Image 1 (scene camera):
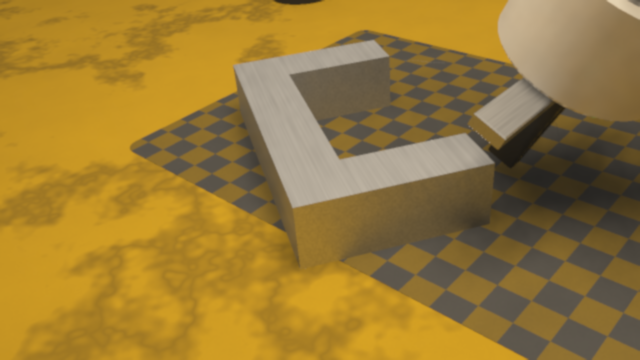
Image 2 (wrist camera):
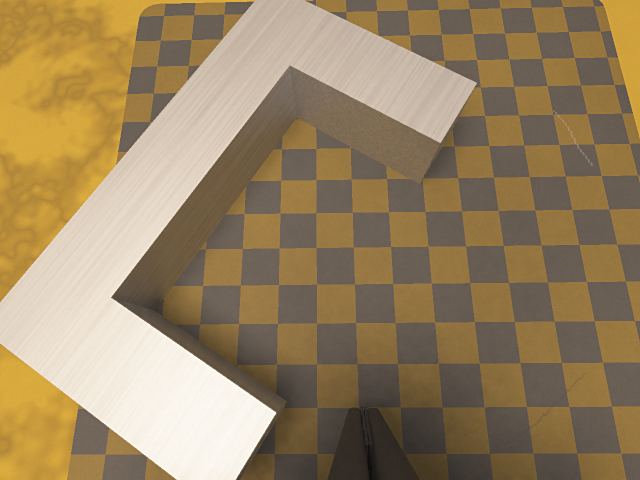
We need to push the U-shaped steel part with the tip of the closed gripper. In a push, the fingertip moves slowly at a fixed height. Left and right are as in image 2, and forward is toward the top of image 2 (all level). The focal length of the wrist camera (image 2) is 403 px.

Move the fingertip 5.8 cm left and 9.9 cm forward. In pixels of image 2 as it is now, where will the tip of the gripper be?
[196, 132]

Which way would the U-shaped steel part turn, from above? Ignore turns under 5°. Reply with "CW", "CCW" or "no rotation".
no rotation
